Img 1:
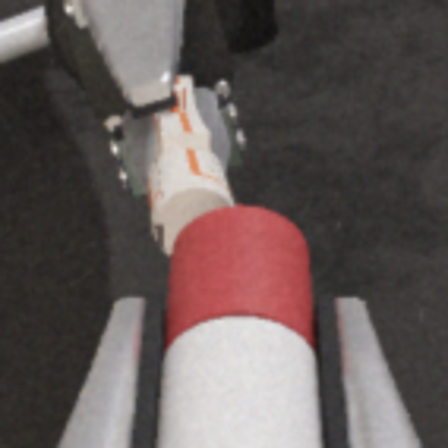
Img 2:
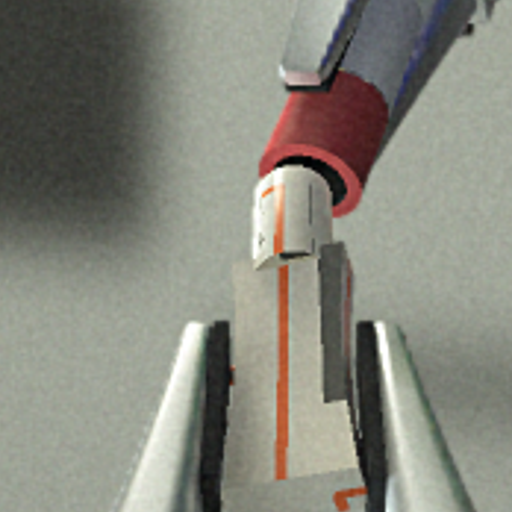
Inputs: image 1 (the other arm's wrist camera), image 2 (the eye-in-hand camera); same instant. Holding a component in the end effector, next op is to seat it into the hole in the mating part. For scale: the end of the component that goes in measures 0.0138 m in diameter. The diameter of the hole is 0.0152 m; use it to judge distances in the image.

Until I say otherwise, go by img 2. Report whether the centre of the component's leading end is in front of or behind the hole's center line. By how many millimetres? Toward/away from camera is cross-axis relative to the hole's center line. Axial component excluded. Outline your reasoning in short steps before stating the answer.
Img 2: tip at (293, 194), hole at (309, 182)
Img 1: tip at (195, 225), hole at (239, 258)
Let g be the gap along the axis, d the offset away from img 2's camera, and s the offset to the right in img 2
s ≈ -2.0 mm
In img 2 it looks 3.2 mm out along the axis: 0.78 g + 0.63 d = 3.2
In img 1 it looks -7.1 mm across the axis (right is positive): 0.86 d + 0.51 s = -7.1
Solving: g = 9.8 mm, d = -7.1 mm
Final answer: 7.1 mm in front
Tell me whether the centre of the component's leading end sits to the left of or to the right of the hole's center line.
Left
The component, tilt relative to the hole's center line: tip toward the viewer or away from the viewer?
Away
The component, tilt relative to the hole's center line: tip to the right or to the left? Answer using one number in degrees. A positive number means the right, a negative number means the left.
-14
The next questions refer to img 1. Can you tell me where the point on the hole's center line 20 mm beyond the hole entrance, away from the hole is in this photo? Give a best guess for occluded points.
(239, 177)
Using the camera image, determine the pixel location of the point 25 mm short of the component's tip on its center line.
(185, 177)
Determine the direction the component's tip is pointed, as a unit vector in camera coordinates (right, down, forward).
[0.12, 0.22, -0.97]
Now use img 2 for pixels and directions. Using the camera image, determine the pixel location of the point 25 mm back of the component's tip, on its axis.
(293, 288)
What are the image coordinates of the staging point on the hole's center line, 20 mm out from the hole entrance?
(277, 261)
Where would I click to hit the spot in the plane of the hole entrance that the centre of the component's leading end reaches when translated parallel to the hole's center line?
(308, 156)
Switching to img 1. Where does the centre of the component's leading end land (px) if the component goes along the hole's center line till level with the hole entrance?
(193, 267)
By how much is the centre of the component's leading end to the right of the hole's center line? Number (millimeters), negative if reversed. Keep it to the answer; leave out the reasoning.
-7.0
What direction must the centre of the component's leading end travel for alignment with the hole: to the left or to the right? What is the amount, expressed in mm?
7.0 mm right
